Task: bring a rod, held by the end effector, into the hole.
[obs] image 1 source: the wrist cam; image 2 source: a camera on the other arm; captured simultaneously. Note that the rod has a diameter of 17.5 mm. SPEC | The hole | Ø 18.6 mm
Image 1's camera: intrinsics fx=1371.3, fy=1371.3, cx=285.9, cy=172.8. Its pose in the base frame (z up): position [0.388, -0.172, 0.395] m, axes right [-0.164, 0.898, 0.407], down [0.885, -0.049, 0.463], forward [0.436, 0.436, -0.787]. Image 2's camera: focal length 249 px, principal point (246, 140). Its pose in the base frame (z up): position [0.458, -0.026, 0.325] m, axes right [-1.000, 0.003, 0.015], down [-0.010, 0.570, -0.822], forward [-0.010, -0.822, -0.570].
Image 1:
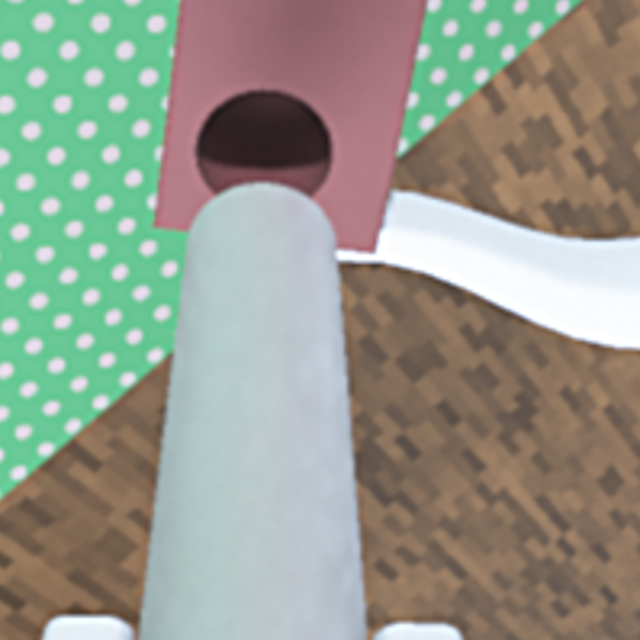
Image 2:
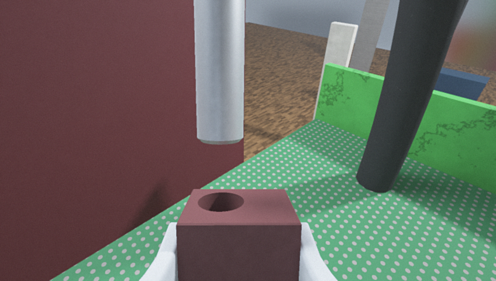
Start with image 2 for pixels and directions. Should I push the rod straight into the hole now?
Yes. It's lined up and straight, so push it straight in.

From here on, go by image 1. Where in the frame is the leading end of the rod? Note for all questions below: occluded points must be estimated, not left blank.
(261, 244)

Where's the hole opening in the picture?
(264, 153)

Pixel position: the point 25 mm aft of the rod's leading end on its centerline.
(259, 364)

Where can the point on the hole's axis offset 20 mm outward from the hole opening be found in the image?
(262, 224)

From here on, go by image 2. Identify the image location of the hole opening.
(221, 201)

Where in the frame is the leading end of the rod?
(220, 140)

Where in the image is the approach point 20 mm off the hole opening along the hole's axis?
(220, 152)

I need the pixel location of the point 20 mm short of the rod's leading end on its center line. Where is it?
(220, 87)

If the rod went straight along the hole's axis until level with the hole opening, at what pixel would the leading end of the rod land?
(220, 201)

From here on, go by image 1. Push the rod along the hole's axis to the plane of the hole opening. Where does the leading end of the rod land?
(264, 153)
